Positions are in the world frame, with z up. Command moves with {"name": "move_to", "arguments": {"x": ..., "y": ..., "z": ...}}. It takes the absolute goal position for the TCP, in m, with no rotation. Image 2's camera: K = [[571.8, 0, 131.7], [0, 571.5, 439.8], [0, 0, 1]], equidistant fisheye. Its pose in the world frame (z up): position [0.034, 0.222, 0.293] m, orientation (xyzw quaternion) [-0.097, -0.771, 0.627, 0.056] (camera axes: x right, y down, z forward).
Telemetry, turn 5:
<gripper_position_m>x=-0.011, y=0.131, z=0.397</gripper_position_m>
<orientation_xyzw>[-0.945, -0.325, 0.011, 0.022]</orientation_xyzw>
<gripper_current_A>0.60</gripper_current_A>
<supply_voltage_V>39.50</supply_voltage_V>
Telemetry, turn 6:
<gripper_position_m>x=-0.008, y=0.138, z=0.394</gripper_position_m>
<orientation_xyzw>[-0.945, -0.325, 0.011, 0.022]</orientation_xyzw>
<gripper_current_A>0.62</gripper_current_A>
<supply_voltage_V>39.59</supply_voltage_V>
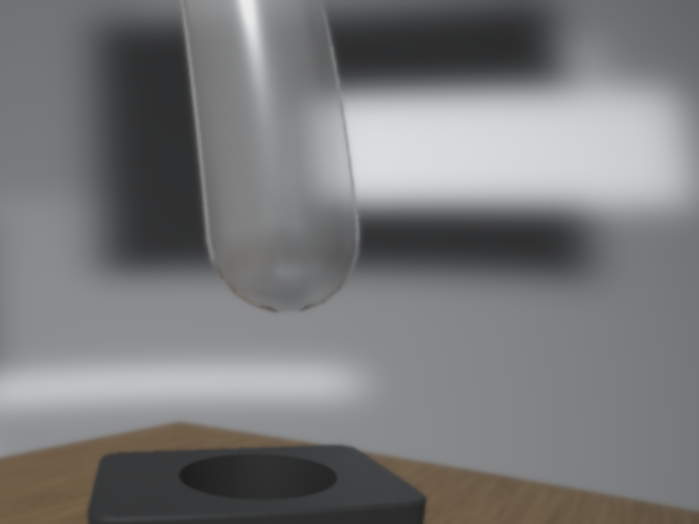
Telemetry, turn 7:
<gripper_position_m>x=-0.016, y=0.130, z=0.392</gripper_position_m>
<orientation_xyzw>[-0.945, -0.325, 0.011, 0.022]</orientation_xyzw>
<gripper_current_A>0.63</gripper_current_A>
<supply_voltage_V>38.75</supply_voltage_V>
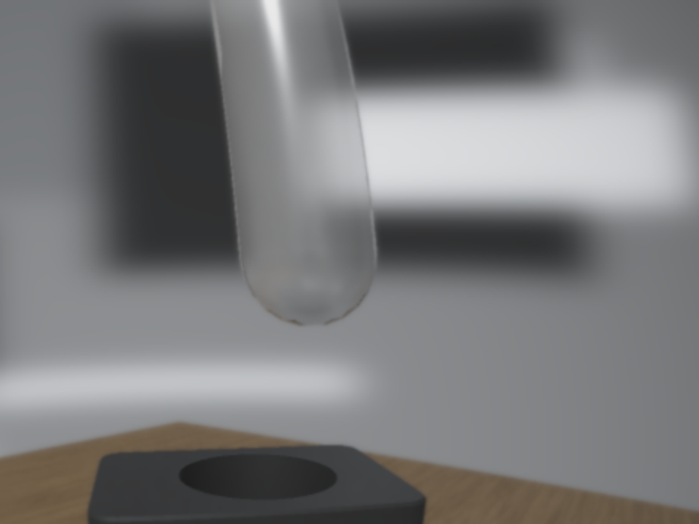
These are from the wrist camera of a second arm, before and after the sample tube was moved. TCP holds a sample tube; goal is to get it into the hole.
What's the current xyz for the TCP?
x=-0.016, y=0.130, z=0.392
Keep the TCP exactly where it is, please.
{"name": "move_to", "arguments": {"x": -0.016, "y": 0.130, "z": 0.392}}
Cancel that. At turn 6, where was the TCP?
x=-0.008, y=0.138, z=0.394
